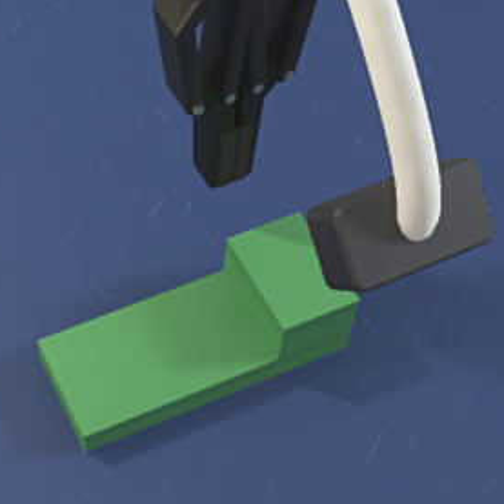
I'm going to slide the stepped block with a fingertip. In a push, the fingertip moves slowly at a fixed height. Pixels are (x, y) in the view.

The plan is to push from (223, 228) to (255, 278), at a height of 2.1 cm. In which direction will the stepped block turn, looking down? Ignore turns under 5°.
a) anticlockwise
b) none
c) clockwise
c
